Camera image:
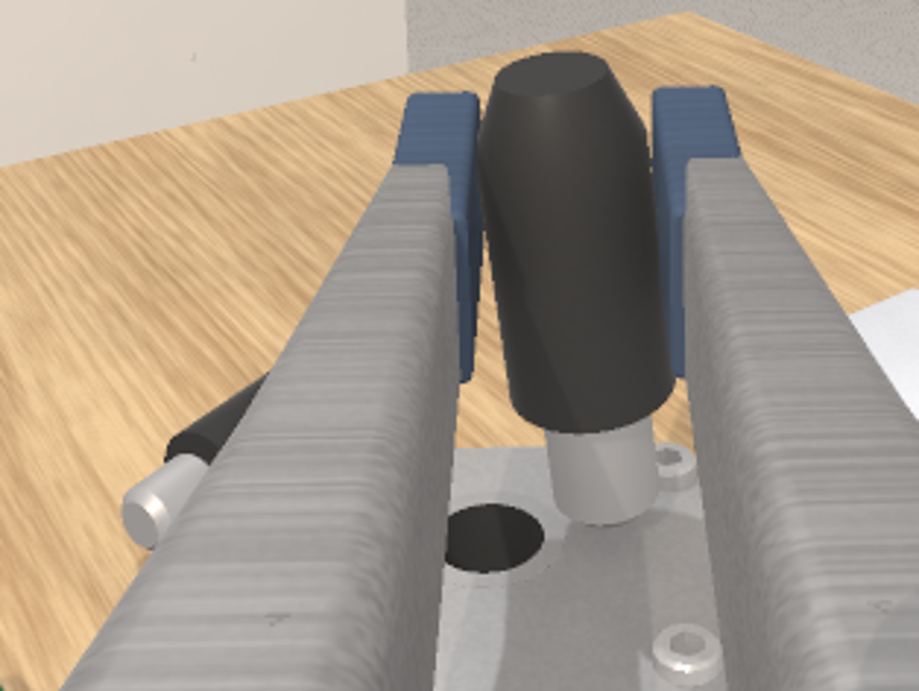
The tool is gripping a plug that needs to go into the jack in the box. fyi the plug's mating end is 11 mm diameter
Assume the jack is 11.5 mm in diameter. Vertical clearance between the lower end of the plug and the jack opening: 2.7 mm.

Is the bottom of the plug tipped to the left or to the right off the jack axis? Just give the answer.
right

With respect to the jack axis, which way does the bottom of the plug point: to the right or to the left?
right

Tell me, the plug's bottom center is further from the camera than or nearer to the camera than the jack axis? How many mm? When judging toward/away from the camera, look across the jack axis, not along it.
further, 1.1 mm

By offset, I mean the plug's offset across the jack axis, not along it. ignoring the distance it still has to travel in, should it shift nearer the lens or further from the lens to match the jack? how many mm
nearer the lens, 1.1 mm

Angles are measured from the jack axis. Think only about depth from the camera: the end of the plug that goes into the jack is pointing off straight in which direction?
Away from the camera

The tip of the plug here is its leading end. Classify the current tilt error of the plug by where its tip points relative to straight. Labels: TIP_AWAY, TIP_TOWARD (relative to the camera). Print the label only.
TIP_AWAY
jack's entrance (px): [488, 537]
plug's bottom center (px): [608, 503]
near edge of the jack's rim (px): [487, 573]
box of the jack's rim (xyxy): [431, 504, 543, 573]
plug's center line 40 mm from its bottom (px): [561, 147]
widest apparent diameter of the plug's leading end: 75 px
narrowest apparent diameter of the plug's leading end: 47 px
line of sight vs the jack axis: 55°
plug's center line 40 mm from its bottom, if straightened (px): [601, 138]
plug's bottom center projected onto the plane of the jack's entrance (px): [609, 527]
